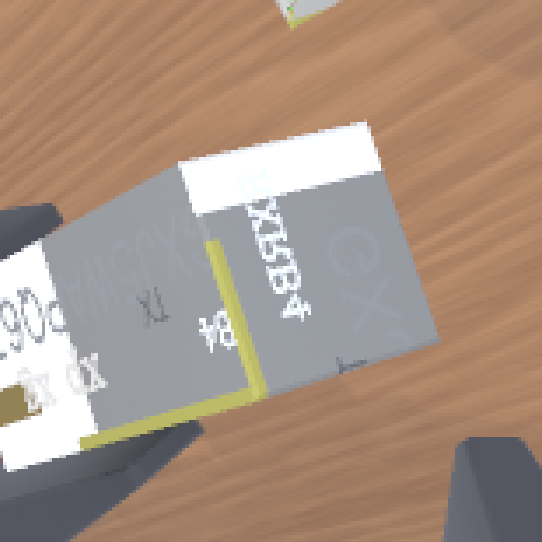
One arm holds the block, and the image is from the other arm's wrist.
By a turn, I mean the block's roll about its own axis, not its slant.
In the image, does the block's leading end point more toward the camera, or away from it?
toward
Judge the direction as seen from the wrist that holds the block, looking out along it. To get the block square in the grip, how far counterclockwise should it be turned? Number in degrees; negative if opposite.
-19.2
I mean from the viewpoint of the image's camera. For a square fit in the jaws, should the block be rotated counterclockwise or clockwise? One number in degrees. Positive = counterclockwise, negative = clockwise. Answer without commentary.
19.2
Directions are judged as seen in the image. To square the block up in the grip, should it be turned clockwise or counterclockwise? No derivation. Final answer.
counterclockwise
